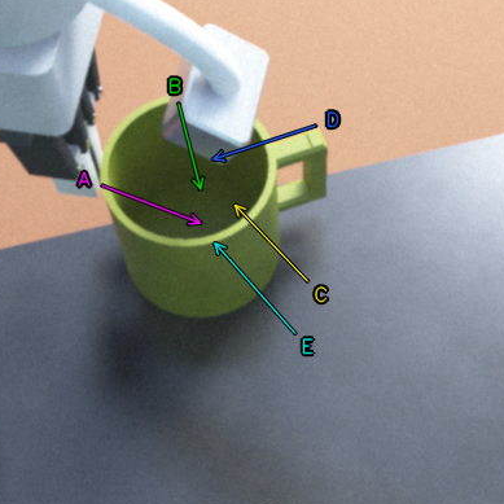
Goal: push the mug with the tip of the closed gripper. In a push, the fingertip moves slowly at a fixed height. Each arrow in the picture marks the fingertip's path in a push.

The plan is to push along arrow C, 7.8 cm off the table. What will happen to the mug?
It slides along with almost no turn.
